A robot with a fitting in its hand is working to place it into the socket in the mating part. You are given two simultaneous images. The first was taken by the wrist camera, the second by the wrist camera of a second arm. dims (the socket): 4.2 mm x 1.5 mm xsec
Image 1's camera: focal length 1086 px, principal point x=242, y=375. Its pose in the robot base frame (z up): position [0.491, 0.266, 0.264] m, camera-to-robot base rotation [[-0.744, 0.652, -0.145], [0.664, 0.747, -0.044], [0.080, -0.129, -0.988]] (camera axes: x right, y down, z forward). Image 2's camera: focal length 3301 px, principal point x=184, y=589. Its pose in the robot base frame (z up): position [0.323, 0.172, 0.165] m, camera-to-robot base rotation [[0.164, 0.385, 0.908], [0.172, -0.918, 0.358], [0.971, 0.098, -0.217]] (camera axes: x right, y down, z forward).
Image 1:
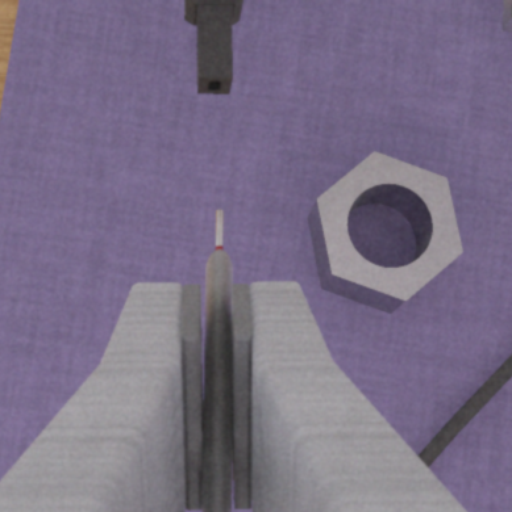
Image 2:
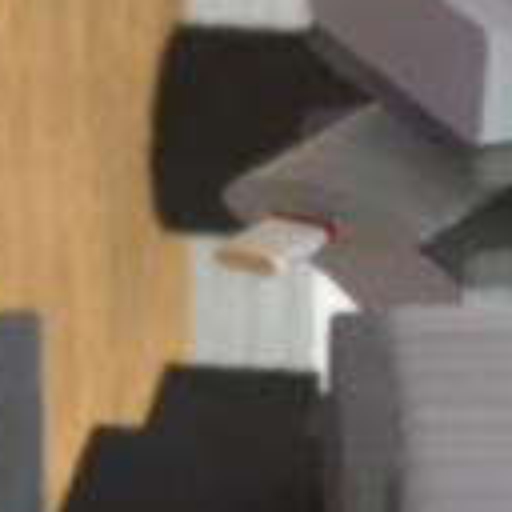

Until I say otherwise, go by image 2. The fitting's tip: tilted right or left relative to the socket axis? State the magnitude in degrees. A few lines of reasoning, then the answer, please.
Tip at x=244, y=262
20 mm back along its center line: x=426, y=152
If it were straight, that would be at x=290, y=124
The difference has a component of 137.6 px right
At about 18.93 px/mm, that's 137.6 / 18.93 = 7.3 mm
Its tail end leans asin(7.3 / 20) = 21° that way, so its tip points left
Answer: Left, 21°

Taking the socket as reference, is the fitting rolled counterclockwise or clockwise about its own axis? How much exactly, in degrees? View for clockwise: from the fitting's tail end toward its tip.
Counterclockwise, 2°
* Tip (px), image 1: x=219, y=217
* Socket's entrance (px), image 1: x=214, y=86
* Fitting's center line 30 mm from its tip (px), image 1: x=217, y=441
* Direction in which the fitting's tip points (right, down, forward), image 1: [0.00, -0.92, 0.40]
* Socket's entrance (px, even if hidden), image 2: x=243, y=410
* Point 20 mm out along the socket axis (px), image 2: x=294, y=243
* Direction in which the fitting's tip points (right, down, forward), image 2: [-0.49, 0.37, -0.79]
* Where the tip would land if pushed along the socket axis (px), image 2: x=198, y=396
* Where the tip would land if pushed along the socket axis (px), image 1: x=218, y=90
